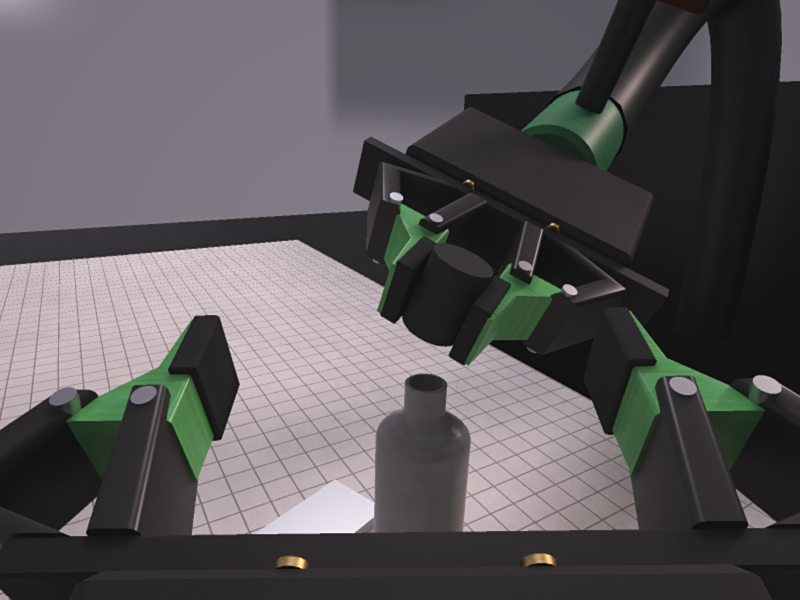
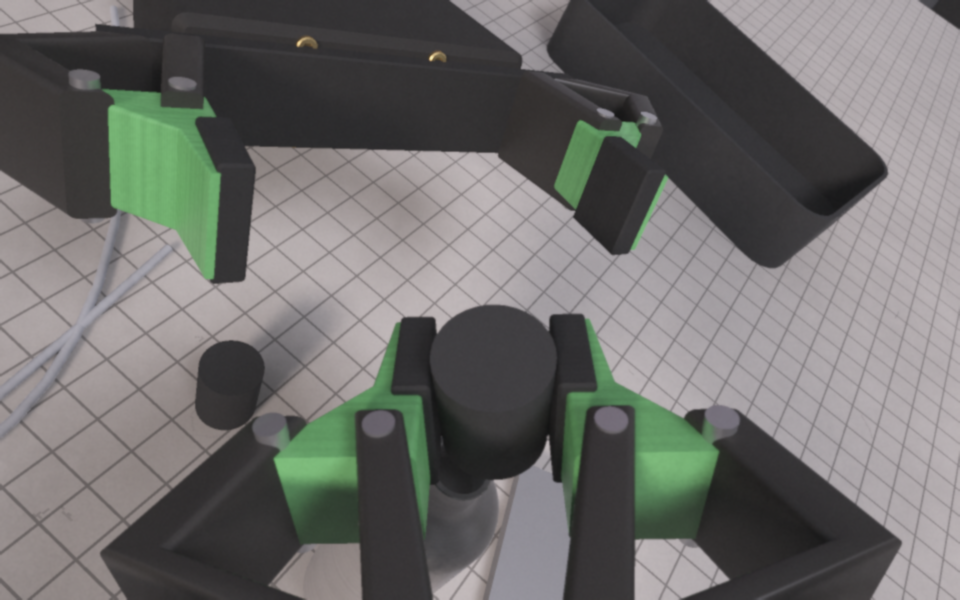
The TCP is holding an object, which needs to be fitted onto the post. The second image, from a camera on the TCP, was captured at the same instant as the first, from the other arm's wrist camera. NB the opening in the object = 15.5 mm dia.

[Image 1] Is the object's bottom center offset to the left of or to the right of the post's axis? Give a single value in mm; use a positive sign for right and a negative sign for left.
0

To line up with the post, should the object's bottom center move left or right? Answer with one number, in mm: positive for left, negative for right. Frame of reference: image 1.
0

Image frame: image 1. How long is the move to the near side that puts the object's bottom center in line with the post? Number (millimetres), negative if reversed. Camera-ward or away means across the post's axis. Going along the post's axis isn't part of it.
1

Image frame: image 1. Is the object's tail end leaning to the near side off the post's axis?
yes

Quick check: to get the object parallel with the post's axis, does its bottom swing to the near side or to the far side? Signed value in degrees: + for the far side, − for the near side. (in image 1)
-8

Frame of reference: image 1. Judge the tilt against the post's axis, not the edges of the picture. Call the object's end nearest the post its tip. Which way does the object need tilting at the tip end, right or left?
Right

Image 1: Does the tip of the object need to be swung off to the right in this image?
Yes.
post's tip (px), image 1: (426, 382)
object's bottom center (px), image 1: (429, 328)
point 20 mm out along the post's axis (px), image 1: (429, 325)
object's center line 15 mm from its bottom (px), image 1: (449, 288)
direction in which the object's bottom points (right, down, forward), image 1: [-0.37, 0.82, 0.44]
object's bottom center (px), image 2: (494, 430)
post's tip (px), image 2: (460, 466)
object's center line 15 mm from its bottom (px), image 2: (493, 388)
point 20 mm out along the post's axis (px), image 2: (497, 424)
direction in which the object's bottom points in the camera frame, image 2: [0.03, 0.60, 0.80]
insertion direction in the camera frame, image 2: [-0.35, 0.55, 0.76]
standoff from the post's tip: 19 mm
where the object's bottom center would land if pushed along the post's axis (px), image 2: (460, 469)
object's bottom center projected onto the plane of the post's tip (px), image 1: (427, 382)

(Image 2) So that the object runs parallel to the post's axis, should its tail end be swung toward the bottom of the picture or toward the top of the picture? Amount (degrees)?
0°
